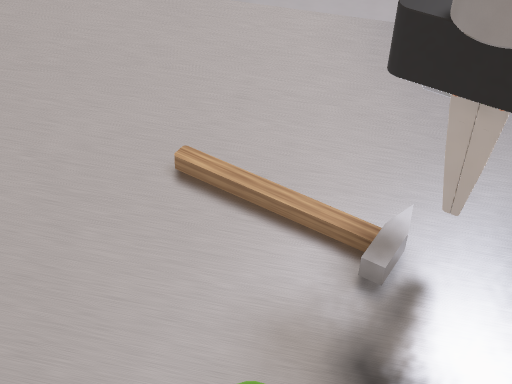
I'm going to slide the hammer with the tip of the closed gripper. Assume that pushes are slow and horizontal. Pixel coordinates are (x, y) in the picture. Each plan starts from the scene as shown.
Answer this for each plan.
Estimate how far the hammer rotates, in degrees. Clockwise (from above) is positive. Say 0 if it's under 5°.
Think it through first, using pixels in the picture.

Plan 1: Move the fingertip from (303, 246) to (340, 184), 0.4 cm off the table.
Center of mass: (370, 239)
Looking along the push, its line passes 5.2 cm left of the center of mass.
Pushing on the left turns it clockwise.
Answer: 46

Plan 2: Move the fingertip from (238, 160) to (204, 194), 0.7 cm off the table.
Center of mass: (370, 239)
Looking along the push, its line passes 15.8 cm right of the center of mass.
Pushing on the right turns it counterclockwise.
Answer: -15

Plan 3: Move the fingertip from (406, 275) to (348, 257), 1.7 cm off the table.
Center of mass: (370, 239)
Looking along the push, its line passes 3.5 cm left of the center of mass.
Pushing on the left turns it clockwise.
Answer: 37
